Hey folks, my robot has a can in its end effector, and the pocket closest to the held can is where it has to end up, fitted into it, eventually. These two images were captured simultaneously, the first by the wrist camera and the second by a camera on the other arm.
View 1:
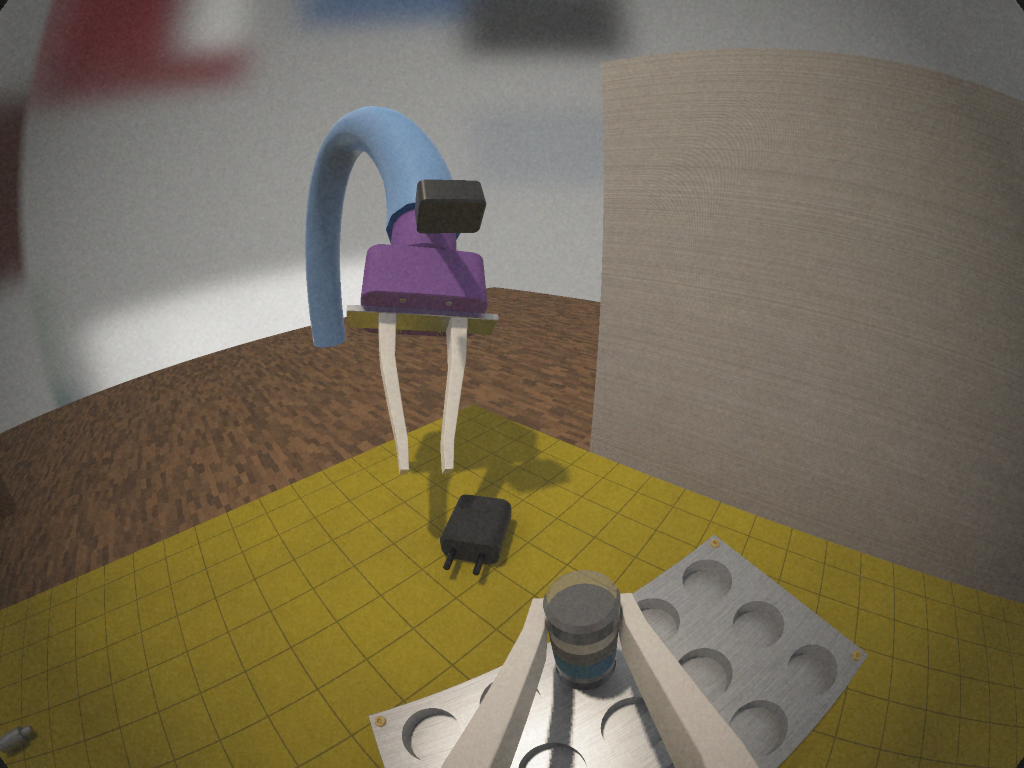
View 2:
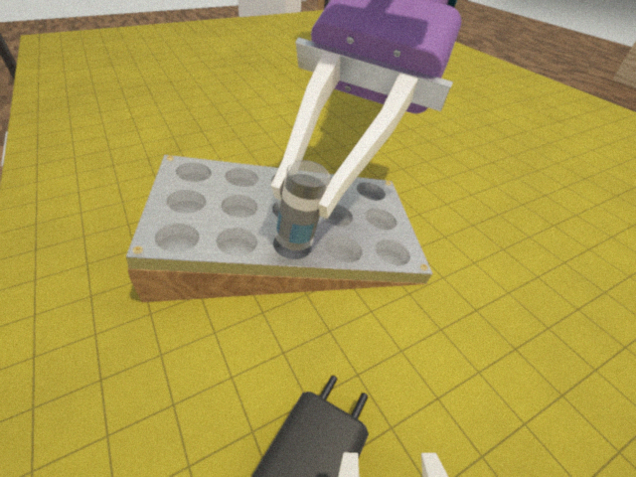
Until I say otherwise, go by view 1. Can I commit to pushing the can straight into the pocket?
Yes. It's lined up and straight, so push it straight in.

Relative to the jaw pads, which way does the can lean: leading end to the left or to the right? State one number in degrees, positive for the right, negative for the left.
+3

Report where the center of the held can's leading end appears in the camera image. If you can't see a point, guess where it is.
(585, 658)

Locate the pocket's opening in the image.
(585, 663)

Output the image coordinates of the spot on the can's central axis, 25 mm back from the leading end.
(584, 636)

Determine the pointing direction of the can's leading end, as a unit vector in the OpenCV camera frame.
[0.16, 0.88, 0.45]

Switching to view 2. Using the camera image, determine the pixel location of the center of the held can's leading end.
(293, 238)

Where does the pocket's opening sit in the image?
(292, 245)

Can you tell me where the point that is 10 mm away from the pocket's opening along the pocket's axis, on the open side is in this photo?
(294, 234)

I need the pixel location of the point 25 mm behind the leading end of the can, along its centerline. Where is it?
(300, 211)

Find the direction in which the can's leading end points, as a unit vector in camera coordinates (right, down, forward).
[-0.21, 0.72, 0.67]

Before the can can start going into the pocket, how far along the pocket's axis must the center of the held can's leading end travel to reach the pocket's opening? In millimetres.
6.3 mm

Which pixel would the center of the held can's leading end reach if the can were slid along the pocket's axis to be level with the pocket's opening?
(292, 245)

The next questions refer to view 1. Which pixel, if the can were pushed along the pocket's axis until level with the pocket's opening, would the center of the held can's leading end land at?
(585, 663)

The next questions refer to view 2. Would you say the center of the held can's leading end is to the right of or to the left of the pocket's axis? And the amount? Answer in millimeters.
0.0 mm
